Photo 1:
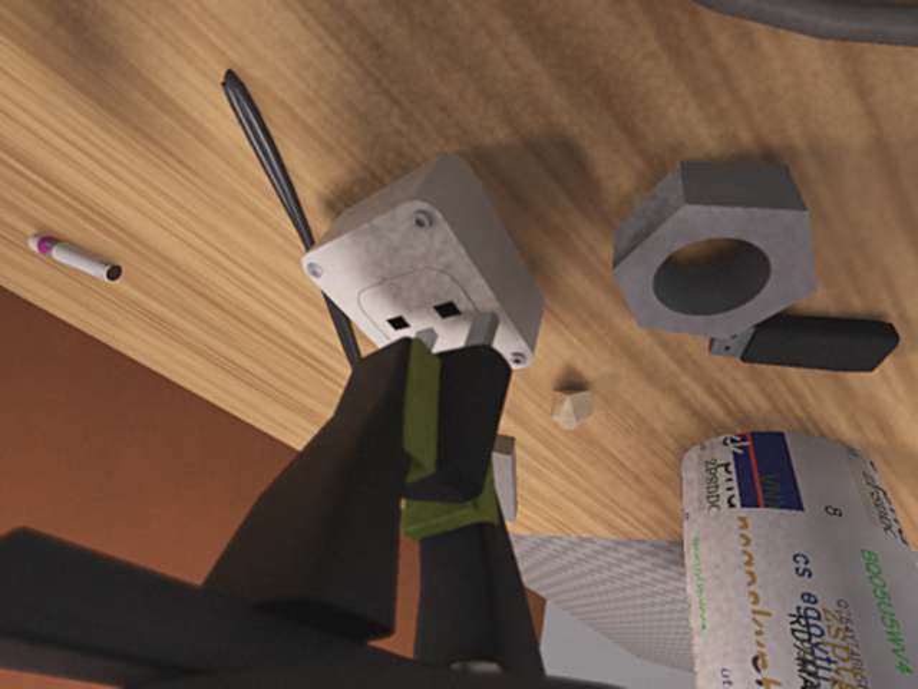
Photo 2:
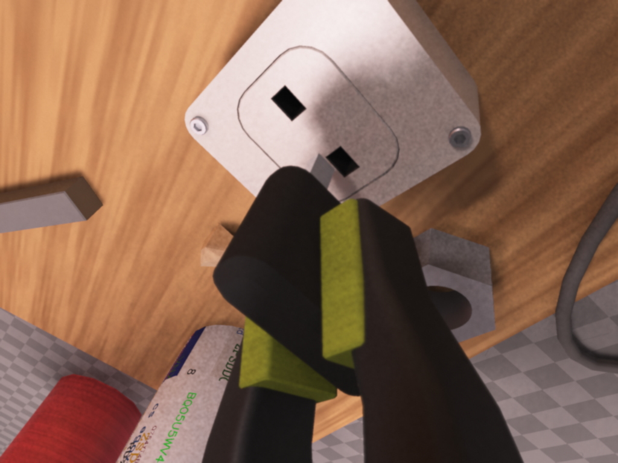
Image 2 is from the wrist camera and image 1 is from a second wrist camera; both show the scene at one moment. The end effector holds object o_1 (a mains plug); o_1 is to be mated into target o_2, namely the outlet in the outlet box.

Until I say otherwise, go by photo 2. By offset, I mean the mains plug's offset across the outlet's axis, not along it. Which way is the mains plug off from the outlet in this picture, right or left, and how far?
Right, 14.7 mm

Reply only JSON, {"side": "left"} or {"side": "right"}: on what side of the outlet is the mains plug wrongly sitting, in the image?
{"side": "right"}

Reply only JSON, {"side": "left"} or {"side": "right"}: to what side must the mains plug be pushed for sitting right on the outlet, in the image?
{"side": "left"}

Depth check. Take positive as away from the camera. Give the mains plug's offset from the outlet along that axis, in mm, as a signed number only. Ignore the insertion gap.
+8.3

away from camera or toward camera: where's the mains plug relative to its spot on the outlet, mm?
away from camera, 8.3 mm

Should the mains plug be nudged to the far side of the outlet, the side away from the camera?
No
